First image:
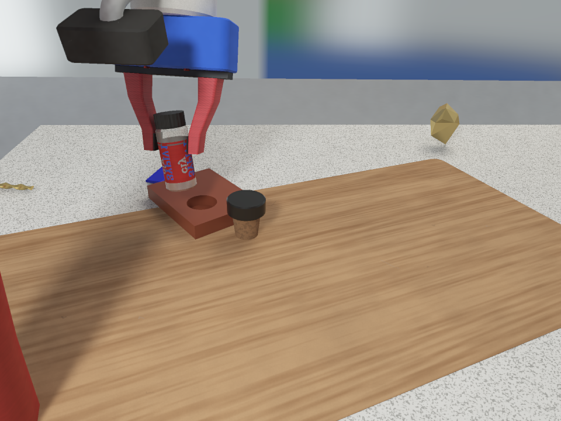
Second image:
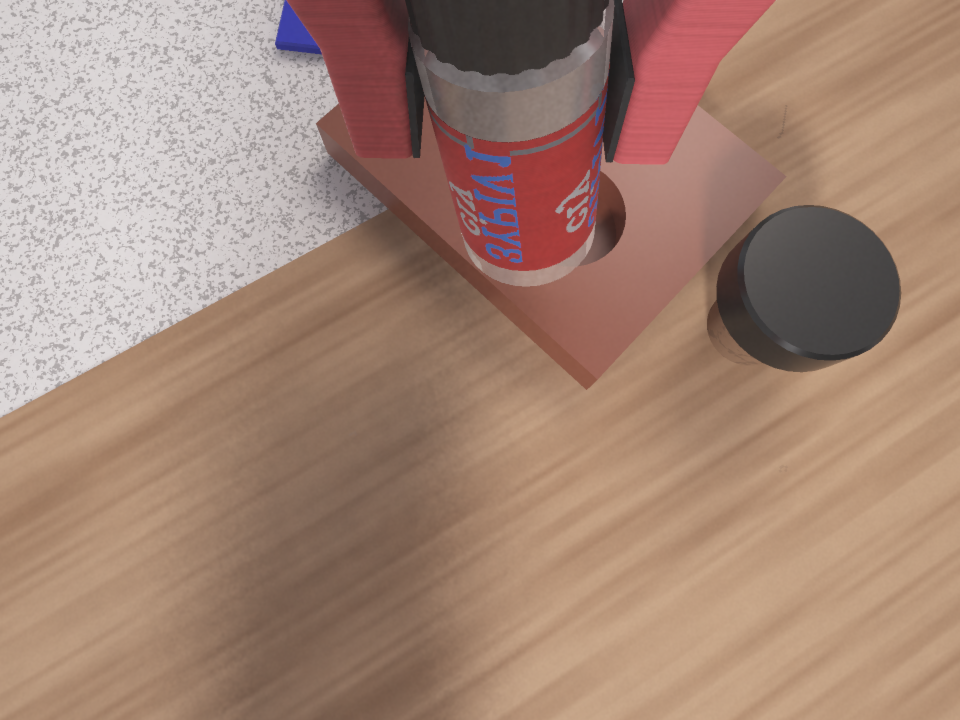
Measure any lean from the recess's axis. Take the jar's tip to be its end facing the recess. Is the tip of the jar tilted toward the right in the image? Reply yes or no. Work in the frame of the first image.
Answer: yes

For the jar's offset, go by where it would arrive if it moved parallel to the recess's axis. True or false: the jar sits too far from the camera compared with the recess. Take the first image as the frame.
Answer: False

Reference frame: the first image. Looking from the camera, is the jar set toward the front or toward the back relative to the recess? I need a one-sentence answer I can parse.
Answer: It is set toward the front.

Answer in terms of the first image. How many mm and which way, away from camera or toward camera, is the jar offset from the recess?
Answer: 11.2 mm toward the camera.

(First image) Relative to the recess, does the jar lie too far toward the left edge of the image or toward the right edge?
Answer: It lies too far toward the left edge.

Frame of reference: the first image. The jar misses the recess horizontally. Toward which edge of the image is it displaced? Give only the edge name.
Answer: left

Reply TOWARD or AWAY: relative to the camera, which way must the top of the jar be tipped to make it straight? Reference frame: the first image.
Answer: TOWARD

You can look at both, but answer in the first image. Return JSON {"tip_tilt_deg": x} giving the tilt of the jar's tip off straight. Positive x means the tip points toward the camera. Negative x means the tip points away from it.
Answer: {"tip_tilt_deg": 11}
